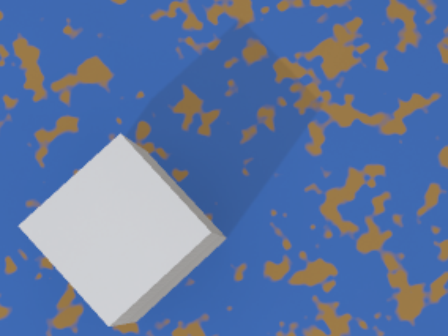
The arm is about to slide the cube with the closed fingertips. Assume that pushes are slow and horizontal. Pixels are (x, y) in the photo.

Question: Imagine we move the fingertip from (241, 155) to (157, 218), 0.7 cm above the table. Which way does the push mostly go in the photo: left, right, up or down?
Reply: left

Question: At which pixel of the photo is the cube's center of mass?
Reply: (129, 232)

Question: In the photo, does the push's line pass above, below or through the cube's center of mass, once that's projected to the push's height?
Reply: Through it

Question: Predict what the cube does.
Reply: It slides along with almost no turn.
